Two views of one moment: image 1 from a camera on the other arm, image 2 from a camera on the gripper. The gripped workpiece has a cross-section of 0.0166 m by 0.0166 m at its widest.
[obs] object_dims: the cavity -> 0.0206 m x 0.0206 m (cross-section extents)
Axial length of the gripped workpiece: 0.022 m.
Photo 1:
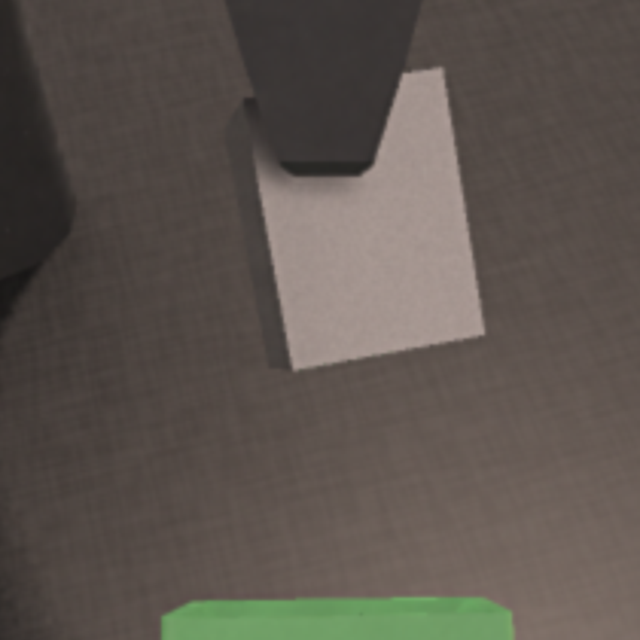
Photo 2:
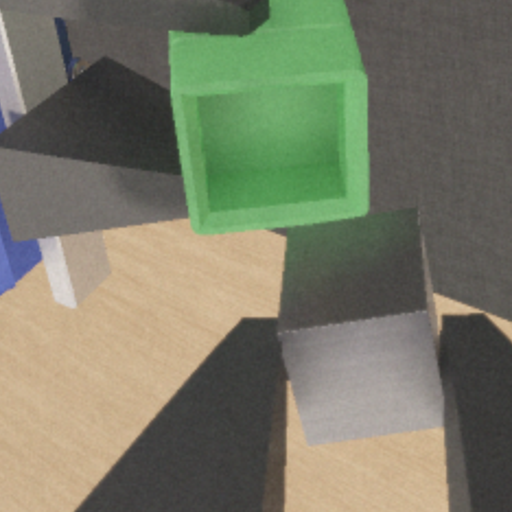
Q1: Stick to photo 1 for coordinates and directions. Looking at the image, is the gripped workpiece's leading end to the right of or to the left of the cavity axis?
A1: Right

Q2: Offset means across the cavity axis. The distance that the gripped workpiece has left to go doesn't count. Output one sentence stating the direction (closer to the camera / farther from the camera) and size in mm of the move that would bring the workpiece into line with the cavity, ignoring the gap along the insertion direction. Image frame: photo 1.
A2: Move it 9.2 mm closer to the camera.

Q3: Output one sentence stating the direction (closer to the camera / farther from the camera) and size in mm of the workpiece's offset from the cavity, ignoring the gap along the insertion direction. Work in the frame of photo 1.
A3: The workpiece is 9.2 mm farther from the camera.

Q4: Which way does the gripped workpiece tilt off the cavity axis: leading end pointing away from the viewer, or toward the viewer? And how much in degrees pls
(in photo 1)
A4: 9° away

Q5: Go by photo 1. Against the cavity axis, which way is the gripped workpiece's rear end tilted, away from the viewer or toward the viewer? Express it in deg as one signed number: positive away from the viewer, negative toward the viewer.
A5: -9

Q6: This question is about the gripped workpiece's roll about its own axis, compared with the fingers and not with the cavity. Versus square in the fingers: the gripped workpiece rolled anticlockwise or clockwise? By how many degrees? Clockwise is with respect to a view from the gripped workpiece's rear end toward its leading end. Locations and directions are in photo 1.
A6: 10° anticlockwise

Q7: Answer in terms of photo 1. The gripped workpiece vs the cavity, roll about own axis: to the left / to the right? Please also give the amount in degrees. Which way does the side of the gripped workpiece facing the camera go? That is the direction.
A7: 9° right

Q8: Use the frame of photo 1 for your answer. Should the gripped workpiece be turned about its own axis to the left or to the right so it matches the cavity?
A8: Left
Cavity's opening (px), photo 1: (337, 606)
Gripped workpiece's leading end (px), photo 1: (371, 352)
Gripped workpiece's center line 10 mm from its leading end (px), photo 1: (351, 239)
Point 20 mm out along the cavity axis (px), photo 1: (333, 365)
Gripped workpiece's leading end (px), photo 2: (364, 271)
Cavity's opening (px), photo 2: (275, 156)
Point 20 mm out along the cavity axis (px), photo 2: (290, 249)
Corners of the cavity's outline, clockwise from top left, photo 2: (194, 103), (345, 88), (348, 204), (210, 219)
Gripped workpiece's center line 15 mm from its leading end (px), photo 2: (364, 343)
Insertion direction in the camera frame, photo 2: [-0.16, -0.63, 0.76]
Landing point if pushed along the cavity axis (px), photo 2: (340, 168)
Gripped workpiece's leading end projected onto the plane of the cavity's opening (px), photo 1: (374, 600)

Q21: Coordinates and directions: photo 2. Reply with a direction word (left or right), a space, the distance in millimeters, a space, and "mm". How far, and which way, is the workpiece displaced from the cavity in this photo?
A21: right 8.7 mm

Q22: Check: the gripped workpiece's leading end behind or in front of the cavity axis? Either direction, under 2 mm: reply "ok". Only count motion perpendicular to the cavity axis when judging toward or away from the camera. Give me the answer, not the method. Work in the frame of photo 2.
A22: Behind

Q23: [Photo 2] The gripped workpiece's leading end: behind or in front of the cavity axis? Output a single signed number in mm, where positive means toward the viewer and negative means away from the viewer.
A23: -4.3
